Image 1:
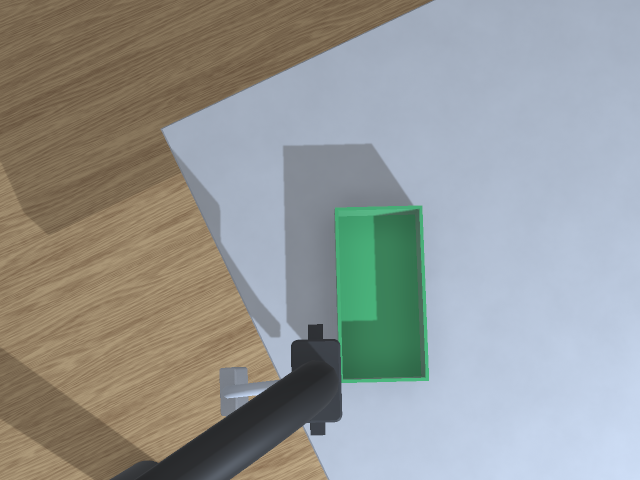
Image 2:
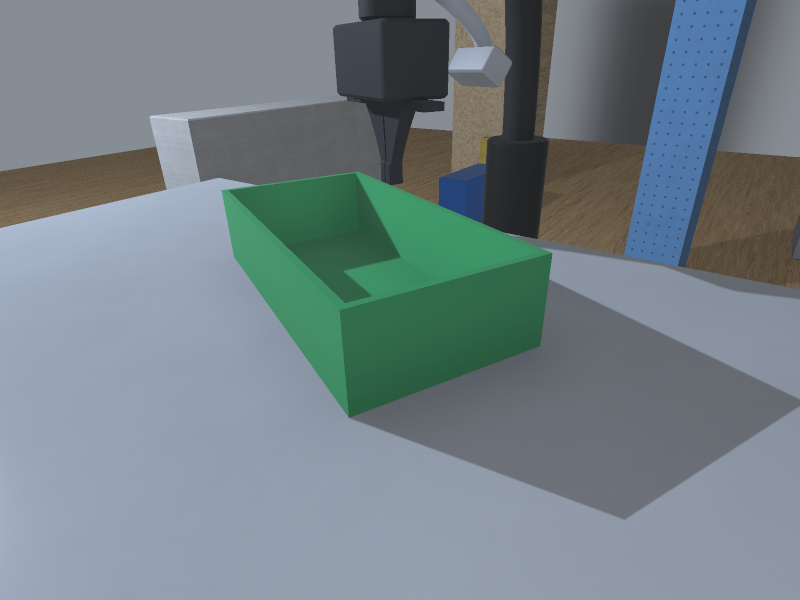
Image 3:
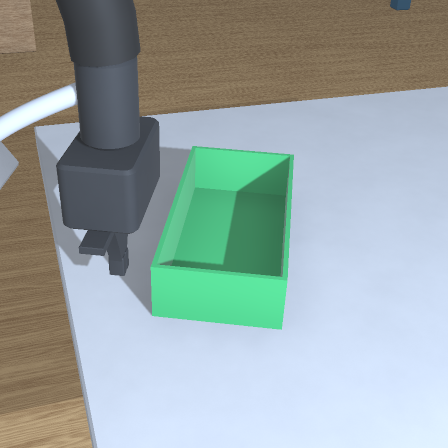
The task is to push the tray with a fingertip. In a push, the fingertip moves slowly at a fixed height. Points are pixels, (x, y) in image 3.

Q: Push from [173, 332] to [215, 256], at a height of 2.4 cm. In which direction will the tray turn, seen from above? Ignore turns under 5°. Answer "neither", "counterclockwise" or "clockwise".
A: neither
